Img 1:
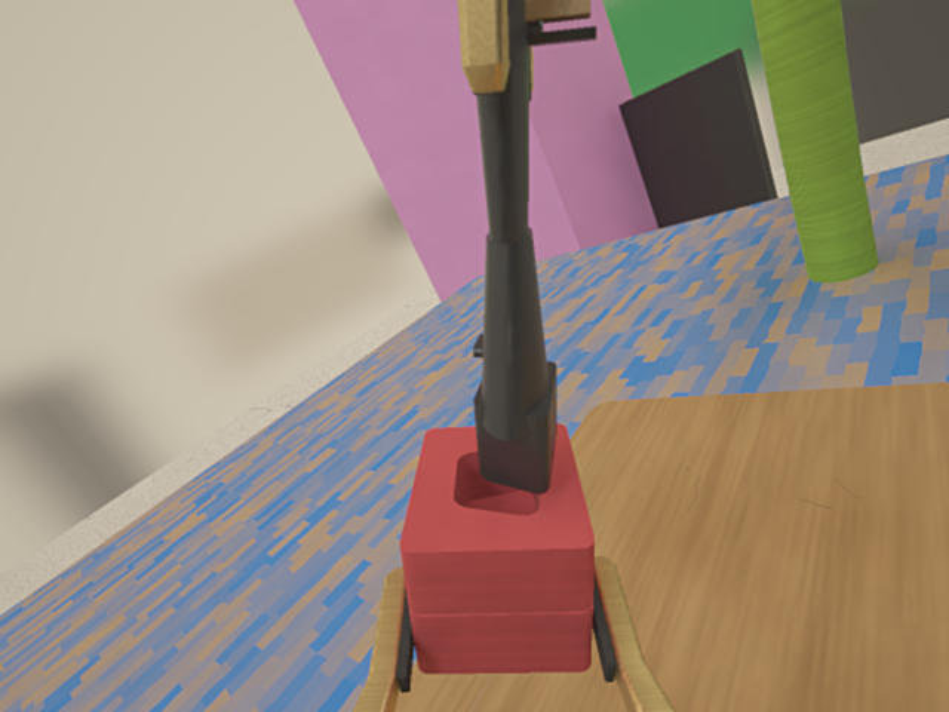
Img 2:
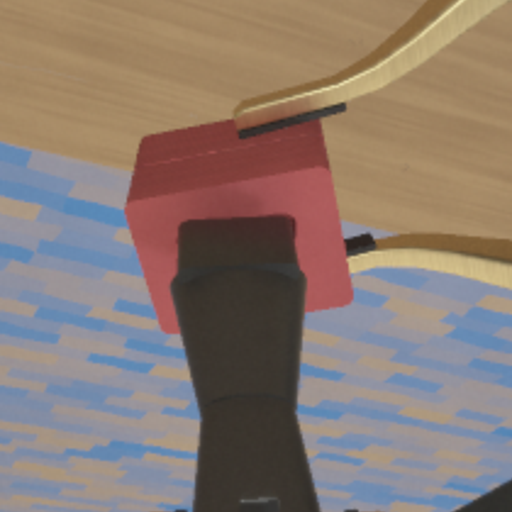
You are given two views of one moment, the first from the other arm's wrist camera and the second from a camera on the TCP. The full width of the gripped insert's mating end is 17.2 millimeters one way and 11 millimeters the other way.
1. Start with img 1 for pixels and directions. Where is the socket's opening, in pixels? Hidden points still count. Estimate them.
[495, 476]
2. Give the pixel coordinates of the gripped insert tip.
[519, 458]
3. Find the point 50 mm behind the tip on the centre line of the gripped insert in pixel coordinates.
[504, 113]
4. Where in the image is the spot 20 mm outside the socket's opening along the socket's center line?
[489, 363]
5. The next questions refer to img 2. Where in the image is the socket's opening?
[241, 255]
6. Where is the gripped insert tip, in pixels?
[235, 246]
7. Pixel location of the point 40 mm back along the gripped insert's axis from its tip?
[250, 439]
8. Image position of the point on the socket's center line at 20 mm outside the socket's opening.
[242, 335]
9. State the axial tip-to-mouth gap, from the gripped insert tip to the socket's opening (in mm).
3 mm
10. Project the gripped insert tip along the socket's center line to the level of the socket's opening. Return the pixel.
[235, 235]
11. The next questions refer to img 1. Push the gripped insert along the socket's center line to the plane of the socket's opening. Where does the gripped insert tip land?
[519, 475]
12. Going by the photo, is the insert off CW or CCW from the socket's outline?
It's off 10° CW.
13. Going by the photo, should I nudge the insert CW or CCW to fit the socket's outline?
Nudge it 10° CCW.
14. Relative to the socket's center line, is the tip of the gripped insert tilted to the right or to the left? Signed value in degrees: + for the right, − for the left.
0
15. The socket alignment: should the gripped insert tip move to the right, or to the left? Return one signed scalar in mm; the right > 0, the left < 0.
-4
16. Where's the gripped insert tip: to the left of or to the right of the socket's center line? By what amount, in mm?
Right, 4 mm
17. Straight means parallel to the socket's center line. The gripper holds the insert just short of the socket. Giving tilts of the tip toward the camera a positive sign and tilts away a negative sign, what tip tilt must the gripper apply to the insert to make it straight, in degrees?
+3°
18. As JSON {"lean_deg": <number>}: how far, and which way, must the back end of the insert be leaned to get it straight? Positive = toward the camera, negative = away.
{"lean_deg": -3}
